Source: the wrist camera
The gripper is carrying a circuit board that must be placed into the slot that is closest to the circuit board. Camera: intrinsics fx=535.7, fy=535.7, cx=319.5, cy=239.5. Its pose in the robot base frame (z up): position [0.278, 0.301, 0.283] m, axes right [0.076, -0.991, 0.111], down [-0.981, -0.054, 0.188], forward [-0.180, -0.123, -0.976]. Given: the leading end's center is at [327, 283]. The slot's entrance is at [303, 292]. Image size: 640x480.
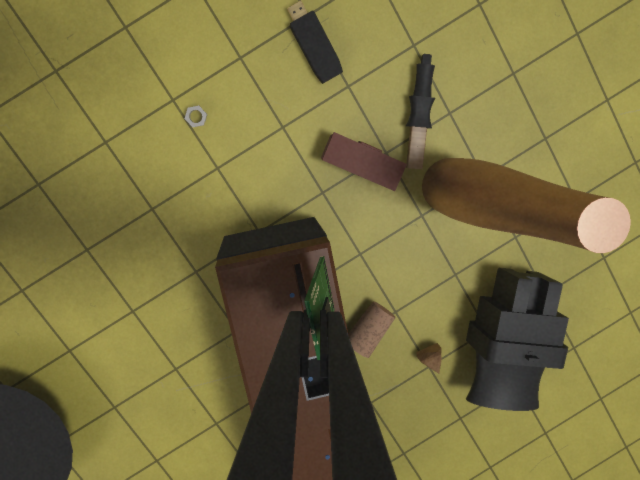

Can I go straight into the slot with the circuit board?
No. Tilt the circuit board's back end 20° to the right and 10° nearer to the camera, pivoting on its leading end. Shift the circuit board 10.4 mm to the left and 4.6 mm further from the camera. Then push it straight in.
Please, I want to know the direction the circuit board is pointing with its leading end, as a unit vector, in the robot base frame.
[0.28, -0.25, -0.93]
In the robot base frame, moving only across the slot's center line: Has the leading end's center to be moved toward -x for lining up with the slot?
Yes
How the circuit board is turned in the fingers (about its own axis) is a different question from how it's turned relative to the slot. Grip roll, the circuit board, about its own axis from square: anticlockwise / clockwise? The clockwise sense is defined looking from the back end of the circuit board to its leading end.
Anticlockwise
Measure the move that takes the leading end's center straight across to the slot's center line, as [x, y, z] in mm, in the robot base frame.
[-8.4, 7.7, 0.0]
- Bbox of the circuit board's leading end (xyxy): [320, 255, 334, 309]
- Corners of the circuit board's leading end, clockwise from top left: [320, 256], [324, 255], [334, 309], [330, 309]
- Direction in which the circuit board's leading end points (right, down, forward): [0.17, -0.44, 0.88]
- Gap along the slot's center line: 14.7 mm
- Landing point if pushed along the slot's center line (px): [323, 273]
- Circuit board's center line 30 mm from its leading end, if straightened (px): [339, 307]
